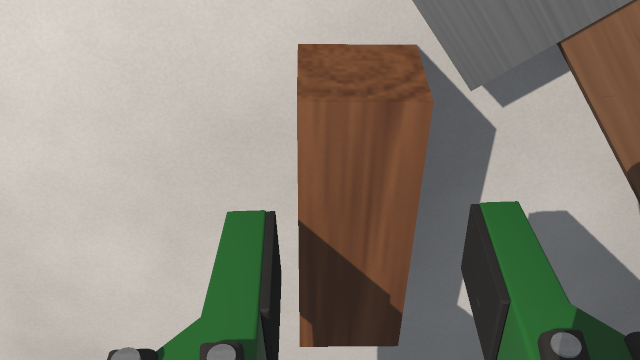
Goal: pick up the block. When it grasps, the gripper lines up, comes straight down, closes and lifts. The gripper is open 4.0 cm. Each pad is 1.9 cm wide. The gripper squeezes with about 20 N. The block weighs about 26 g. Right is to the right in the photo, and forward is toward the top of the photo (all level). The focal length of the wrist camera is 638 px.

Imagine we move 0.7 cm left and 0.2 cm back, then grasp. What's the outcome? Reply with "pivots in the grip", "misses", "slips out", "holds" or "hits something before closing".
misses

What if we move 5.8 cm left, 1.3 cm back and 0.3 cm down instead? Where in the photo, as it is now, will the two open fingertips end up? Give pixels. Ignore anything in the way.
(29, 277) and (202, 271)
